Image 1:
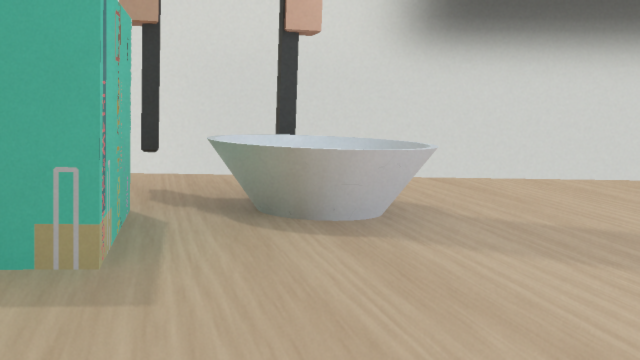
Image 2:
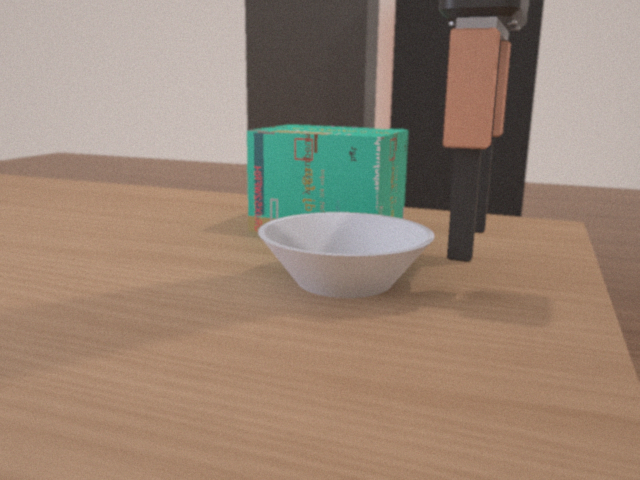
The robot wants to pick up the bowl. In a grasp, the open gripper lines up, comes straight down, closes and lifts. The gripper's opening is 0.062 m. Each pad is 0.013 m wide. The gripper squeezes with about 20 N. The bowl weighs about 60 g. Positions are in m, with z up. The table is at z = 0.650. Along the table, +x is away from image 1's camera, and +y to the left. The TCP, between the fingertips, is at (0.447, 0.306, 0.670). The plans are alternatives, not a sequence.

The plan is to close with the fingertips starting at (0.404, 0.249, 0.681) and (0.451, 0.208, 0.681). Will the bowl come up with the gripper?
No.

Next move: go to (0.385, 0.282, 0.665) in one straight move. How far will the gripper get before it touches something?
About 0.009 m

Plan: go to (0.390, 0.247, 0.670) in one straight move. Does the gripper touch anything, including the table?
Yes

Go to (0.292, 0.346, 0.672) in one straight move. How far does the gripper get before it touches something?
About 0.010 m
